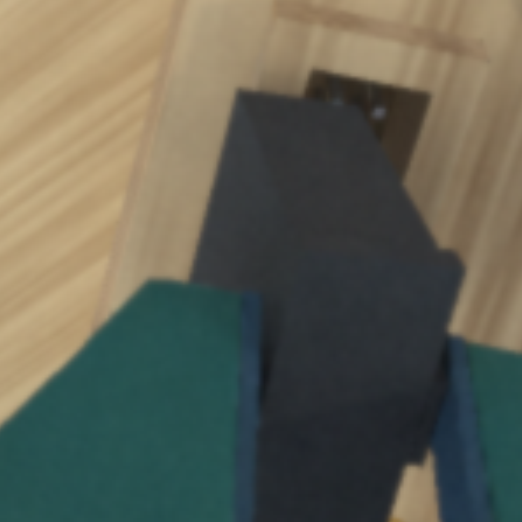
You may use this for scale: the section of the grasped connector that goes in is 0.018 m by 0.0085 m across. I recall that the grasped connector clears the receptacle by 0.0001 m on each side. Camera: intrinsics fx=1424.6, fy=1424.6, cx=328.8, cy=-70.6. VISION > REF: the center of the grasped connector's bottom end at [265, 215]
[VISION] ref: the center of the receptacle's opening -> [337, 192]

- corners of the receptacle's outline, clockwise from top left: [311, 68], [433, 93], [361, 307], [245, 287]
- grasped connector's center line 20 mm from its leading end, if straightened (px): [279, 419]

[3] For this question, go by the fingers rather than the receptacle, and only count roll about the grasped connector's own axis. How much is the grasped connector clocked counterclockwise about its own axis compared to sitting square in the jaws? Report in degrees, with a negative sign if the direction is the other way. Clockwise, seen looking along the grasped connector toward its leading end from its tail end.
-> 1

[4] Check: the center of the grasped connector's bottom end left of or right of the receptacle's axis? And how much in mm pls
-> left, 5 mm

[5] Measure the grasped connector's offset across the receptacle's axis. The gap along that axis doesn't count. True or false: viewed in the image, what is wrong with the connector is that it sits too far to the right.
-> False

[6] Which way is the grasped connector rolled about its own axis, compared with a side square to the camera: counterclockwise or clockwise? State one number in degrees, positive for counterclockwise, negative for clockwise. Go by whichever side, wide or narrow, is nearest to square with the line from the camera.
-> -31

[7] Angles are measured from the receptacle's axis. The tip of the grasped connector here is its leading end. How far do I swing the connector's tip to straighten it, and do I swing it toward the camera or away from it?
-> 4°, toward the camera

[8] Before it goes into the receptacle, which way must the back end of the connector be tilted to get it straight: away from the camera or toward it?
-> The back end must be tilted 4° away from the camera.
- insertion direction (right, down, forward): [-0.08, -0.38, 0.92]
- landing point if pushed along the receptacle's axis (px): [264, 192]

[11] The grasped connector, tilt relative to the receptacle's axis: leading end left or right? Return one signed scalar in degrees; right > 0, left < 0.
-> -8

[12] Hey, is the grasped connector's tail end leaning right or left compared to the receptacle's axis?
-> right
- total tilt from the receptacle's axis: 9°
